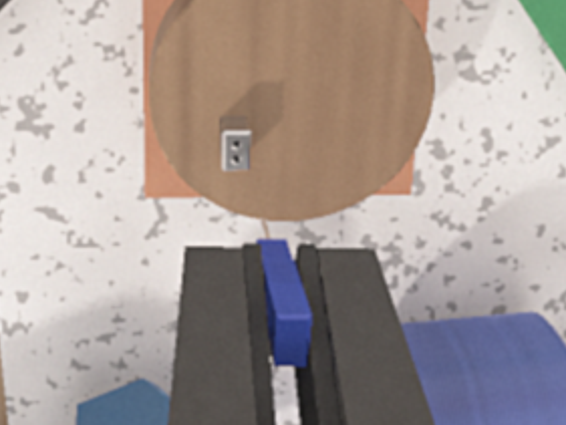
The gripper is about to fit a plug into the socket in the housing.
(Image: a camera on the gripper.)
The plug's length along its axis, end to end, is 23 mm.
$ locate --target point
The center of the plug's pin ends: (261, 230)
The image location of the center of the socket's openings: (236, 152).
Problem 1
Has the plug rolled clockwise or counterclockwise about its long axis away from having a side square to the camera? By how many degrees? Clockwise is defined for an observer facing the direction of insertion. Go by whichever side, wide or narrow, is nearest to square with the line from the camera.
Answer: clockwise, 17°
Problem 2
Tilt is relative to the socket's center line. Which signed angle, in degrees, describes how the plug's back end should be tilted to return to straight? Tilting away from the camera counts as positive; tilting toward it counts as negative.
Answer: +3°
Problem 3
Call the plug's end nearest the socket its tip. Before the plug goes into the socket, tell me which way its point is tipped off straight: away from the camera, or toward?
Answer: Away
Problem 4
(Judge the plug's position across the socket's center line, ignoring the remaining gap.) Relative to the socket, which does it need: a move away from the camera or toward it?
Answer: away
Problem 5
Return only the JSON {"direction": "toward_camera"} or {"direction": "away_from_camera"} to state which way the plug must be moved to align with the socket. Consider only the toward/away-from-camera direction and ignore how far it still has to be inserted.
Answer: {"direction": "away_from_camera"}
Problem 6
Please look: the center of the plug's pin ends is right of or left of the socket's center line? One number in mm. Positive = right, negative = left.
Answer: 1.2
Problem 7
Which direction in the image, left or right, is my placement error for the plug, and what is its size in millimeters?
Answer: Right, 1.2 mm
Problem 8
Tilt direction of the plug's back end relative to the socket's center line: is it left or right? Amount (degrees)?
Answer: right, 2°
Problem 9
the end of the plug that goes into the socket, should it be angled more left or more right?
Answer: right
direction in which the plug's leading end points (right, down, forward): [-0.04, -0.25, 0.97]
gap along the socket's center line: 24.8 mm
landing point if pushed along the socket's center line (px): (242, 141)
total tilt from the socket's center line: 4°
